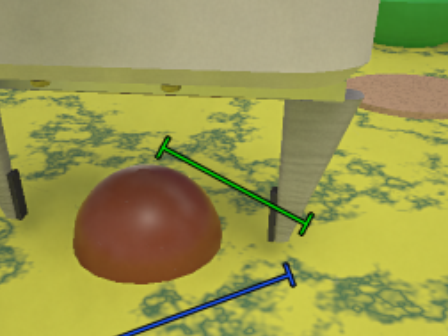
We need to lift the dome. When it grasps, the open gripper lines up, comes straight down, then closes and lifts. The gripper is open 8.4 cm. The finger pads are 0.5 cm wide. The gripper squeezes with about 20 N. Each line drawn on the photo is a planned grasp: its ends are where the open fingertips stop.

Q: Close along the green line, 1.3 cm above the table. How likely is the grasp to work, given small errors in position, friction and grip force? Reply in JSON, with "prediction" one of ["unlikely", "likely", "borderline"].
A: {"prediction": "unlikely"}
